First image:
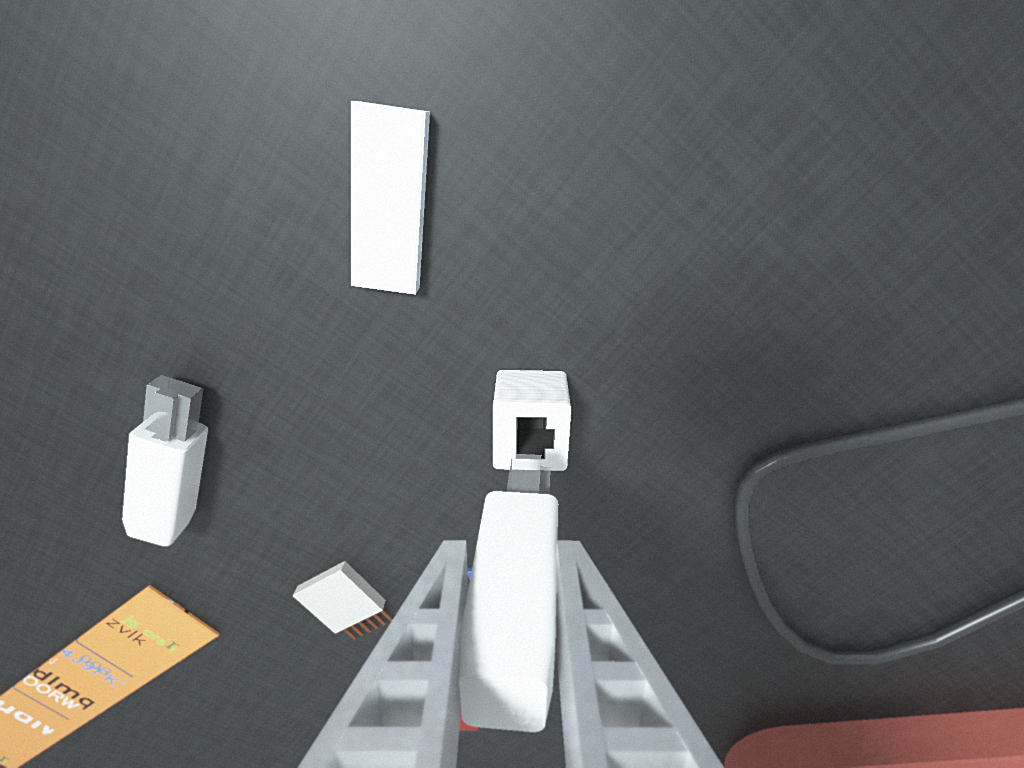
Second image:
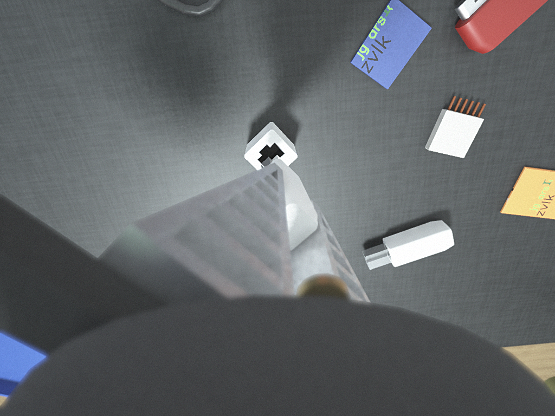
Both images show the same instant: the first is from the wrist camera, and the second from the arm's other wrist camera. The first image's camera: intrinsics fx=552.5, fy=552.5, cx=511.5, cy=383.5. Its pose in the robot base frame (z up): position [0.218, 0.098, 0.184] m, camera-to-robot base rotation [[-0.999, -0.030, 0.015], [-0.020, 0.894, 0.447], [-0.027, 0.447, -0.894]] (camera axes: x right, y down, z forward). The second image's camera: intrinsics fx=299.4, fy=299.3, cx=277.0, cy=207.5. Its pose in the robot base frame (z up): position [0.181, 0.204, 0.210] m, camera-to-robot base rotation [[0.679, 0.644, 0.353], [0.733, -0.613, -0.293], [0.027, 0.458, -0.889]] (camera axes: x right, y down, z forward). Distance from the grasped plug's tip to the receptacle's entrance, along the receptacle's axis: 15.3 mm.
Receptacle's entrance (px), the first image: (531, 438)
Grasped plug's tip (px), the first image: (526, 473)
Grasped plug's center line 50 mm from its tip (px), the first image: (505, 682)
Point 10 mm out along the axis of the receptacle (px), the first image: (531, 460)
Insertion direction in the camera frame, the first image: [0.03, -0.45, 0.89]
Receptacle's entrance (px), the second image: (270, 156)
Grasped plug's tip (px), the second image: (272, 168)
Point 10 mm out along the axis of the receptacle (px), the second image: (271, 163)
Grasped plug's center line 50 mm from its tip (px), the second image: (288, 222)
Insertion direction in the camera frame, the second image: [-0.03, -0.46, 0.89]
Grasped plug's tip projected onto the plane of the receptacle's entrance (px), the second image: (272, 158)
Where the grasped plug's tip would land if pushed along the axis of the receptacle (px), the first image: (526, 438)

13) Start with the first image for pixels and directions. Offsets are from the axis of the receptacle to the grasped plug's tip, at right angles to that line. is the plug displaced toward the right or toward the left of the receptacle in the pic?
toward the left

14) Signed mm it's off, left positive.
1 mm

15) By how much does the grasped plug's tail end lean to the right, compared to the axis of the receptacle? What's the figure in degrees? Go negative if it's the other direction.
-4

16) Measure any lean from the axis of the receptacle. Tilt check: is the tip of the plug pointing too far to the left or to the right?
right

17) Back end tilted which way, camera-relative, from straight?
Away from the camera.

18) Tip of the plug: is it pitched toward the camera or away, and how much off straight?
Toward, 3°

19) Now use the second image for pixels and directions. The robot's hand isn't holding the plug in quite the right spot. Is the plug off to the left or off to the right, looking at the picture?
It's off to the right.

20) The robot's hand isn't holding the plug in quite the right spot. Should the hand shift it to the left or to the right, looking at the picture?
It should shift it to the left.
